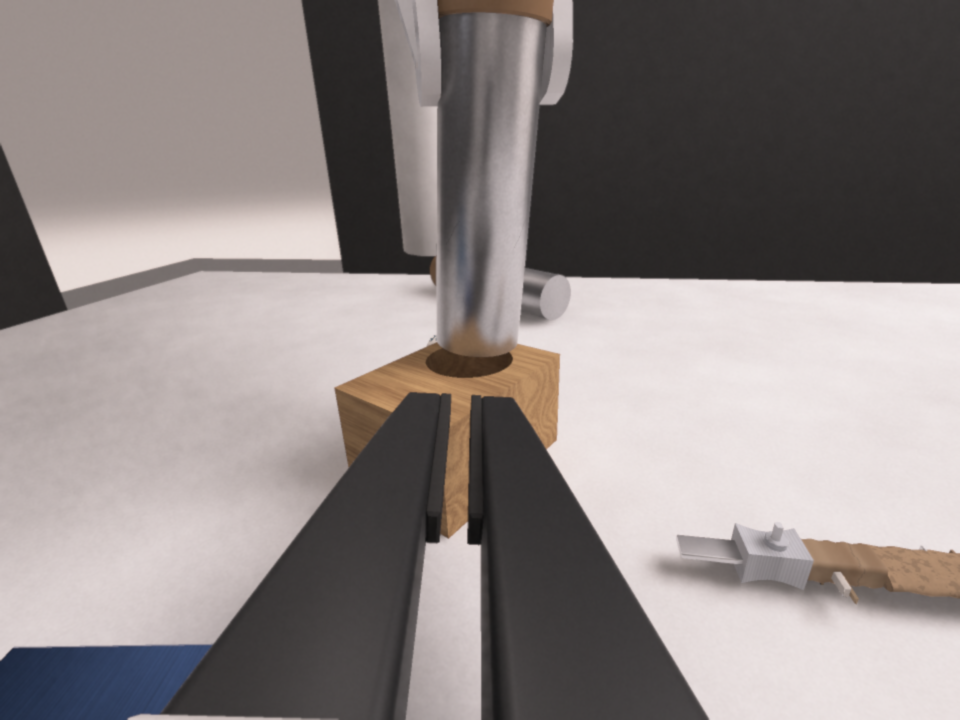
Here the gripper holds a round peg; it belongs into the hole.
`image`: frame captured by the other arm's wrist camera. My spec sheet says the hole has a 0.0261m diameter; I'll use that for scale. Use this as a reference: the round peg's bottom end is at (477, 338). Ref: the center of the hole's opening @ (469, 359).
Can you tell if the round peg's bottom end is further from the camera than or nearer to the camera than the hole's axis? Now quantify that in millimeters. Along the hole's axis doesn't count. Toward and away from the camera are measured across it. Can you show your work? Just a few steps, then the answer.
Lower end at (477, 338), hole at (469, 359)
Gap along the axis ≈ 3.9 mm
Pushed straight in, it lands at (477, 350)
Its miss has a component of 8.4 px further from the camera
Scale that way ≈ 1.26 px/mm
Offset = 8.4 / 1.26 = 6.7 mm
Answer: 6.7 mm further

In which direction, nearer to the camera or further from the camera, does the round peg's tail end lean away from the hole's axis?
Nearer

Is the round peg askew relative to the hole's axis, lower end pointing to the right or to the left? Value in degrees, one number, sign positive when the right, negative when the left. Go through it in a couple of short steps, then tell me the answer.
Lower end at (477, 338)
50 mm back along its center line: (485, 163)
If it were straight, that would be at (470, 163)
The difference has a component of 14.9 px to the right
At about 3.8 px/mm, that's 14.9 / 3.8 = 3.9 mm
Its tail end leans asin(3.9 / 50) = 4° that way, so its lower end points to the left
Answer: -4

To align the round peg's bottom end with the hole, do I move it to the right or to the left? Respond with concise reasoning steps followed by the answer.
Lower end at (477, 338), hole at (469, 359)
Gap along the axis ≈ 3.9 mm
Pushed straight in, it lands at (477, 350)
Its miss has a component of 8.7 px to the right
Scale that way ≈ 3.27 px/mm
Offset = 8.7 / 3.27 = 2.7 mm
Answer: Left
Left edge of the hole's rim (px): (425, 361)
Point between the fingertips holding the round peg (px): (492, 99)
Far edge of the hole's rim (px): (468, 343)
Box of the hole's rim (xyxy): [425, 343, 512, 378]
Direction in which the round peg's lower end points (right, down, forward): [-0.05, 0.89, 0.45]
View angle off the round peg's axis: 66°
